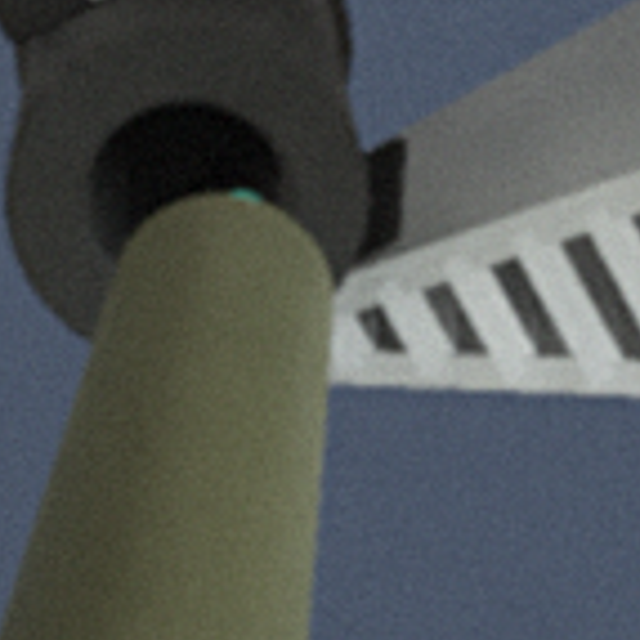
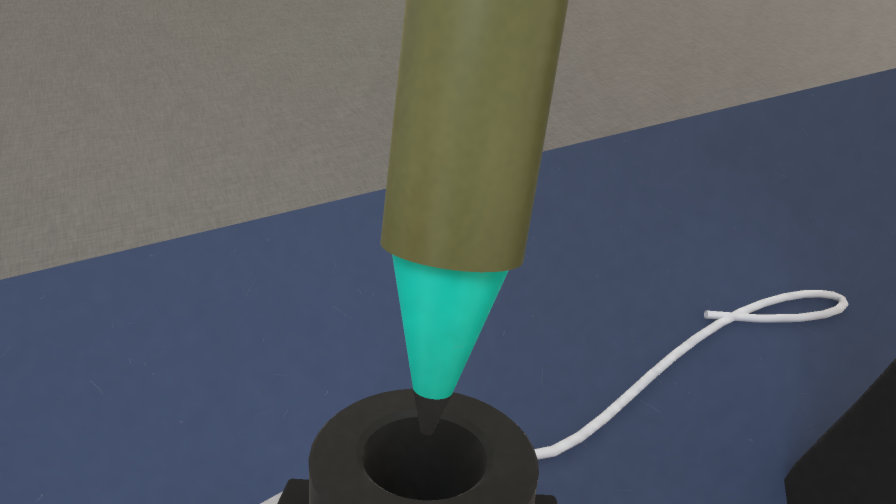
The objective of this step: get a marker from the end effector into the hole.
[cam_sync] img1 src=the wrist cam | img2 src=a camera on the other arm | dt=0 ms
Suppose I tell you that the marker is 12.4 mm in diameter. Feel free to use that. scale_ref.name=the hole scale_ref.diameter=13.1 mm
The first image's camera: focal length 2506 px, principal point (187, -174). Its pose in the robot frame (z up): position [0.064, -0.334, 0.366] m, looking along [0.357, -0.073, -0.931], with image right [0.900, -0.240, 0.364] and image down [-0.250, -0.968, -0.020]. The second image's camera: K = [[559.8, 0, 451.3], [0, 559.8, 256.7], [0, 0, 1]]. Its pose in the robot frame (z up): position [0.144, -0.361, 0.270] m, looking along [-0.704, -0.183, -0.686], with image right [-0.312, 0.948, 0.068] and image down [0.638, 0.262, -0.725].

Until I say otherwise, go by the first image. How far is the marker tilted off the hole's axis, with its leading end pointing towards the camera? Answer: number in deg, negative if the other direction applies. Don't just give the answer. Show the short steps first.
Leading end at (243, 198)
50 mm back along its center line: (168, 572)
If it were straight, that would be at (277, 588)
The difference has a component of 19.7 px nearer to the camera
At about 21.51 px/mm, that's 19.7 / 21.51 = 0.9 mm
Its back end leans asin(0.9 / 50) = 1° that way, so its leading end points further from the camera
Final answer: -1
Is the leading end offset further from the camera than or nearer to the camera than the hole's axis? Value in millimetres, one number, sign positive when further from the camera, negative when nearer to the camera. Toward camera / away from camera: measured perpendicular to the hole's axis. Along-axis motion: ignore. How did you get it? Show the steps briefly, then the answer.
The first image: leading end at (243, 198), hole at (186, 200)
The second image: leading end at (427, 431), hole at (425, 449)
Let g be the gap along the axis, d the offset away from the first image's camera, and s the offset to the right in the first image
s ≈ 3.7 mm
In the first image it looks -0.1 mm out along the axis: 0.33 g + 0.94 d - 0.03 s = -0.1
In the second image it looks 1.6 mm out along the axis: 0.79 g + 0.27 d - 0.56 s = 1.6
Solving: g = 5.3 mm, d = -1.8 mm
Final answer: -1.8
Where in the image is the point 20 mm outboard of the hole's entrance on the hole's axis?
(188, 318)
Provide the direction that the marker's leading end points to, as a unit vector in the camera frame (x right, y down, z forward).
[0.09, -0.18, 0.98]
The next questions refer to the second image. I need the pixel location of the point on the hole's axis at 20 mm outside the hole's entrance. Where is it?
(438, 270)
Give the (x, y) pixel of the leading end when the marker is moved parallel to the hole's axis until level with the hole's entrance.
(423, 476)
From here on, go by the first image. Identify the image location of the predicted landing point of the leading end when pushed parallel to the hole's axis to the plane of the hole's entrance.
(241, 170)
